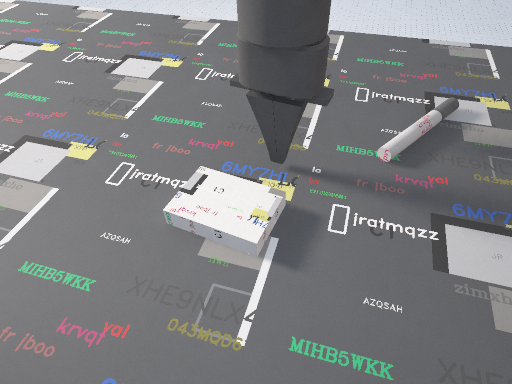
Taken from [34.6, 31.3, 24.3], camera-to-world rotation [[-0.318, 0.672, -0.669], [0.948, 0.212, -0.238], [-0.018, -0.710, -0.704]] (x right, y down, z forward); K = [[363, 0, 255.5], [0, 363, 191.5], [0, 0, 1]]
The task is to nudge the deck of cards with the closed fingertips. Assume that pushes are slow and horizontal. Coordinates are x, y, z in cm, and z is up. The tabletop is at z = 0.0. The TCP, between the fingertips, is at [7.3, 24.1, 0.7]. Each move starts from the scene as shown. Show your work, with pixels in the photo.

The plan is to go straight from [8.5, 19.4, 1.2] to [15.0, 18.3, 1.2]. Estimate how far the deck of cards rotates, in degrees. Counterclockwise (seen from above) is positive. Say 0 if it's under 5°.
Center of mass: [226, 207]
Path: [230, 155] to [192, 197]
Looking along the push, its line passes 3.2 cm right of the center of mass.
Pushing on the right turns it counterclockwise.
Answer: 34

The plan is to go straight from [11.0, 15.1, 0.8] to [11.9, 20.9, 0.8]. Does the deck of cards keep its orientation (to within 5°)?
Center of mass: [226, 207]
Path: [181, 165] to [232, 183]
Looking along the push, its line passes 2.9 cm left of the center of mass.
Pushing on the left turns it clockwise.
Answer: No
